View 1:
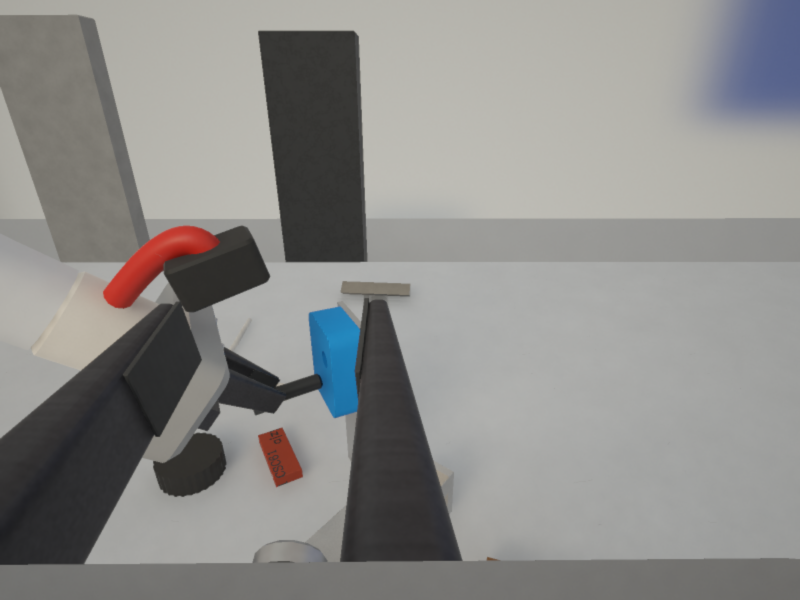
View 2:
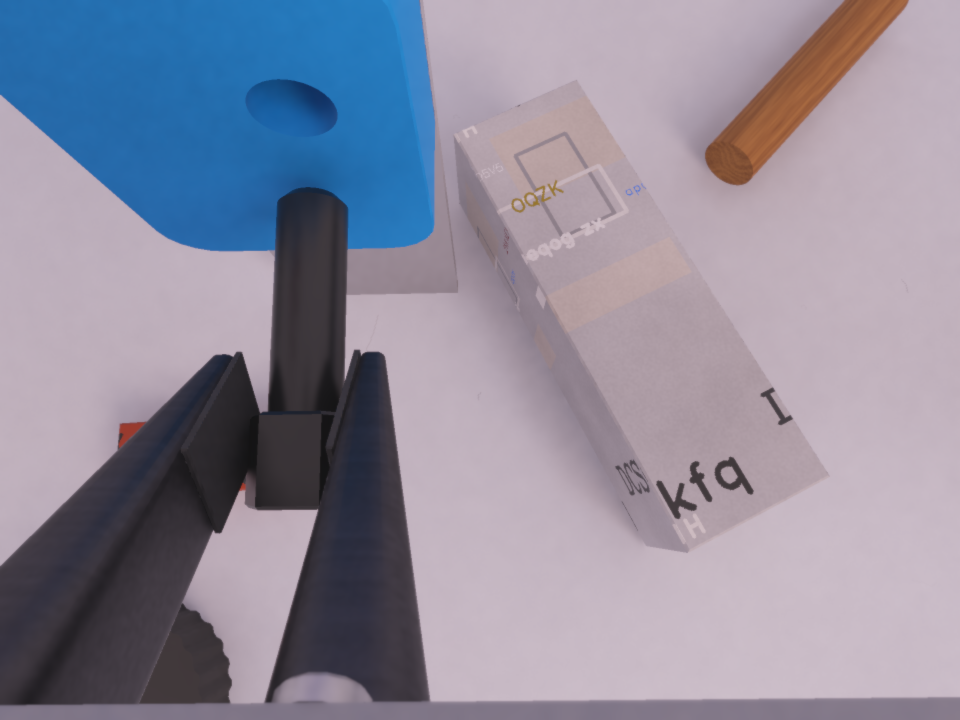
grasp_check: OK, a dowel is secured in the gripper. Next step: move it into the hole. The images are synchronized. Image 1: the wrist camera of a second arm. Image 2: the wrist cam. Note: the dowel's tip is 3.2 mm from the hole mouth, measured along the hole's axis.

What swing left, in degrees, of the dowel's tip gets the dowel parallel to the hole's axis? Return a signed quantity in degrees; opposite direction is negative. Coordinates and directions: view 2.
-1

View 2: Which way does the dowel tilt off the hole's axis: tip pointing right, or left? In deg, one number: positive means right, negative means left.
-1

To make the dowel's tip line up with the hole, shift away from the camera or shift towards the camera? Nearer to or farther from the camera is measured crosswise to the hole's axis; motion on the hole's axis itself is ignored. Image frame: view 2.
Towards

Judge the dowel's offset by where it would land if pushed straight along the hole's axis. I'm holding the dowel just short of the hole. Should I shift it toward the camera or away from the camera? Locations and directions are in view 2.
I should shift it toward the camera.

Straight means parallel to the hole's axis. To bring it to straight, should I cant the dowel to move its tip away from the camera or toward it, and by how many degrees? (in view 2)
Tip away from the camera, 4°

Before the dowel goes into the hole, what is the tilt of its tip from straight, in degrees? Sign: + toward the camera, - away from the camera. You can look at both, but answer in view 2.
+4°
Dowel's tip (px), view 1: (321, 380)
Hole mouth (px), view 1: (324, 359)
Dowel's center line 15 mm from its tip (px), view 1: (299, 387)
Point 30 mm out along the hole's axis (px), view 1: (278, 370)
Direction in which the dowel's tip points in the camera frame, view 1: [0.90, -0.26, 0.36]
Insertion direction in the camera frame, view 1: [0.90, -0.19, 0.40]
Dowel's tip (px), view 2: (313, 198)
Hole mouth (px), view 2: (292, 110)
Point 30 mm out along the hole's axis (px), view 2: (276, 335)
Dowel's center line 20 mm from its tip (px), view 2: (309, 326)
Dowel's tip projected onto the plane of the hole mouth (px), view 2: (314, 179)
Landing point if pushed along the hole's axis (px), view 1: (325, 379)

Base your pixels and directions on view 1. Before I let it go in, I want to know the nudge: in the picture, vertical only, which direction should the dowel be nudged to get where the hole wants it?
Up

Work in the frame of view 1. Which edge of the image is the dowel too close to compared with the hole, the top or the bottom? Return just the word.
bottom

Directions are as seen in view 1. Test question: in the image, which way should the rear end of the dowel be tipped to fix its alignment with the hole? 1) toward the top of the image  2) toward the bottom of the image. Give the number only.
1

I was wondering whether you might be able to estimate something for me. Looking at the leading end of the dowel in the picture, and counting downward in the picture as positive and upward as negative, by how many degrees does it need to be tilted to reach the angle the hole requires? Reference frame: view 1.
+4°
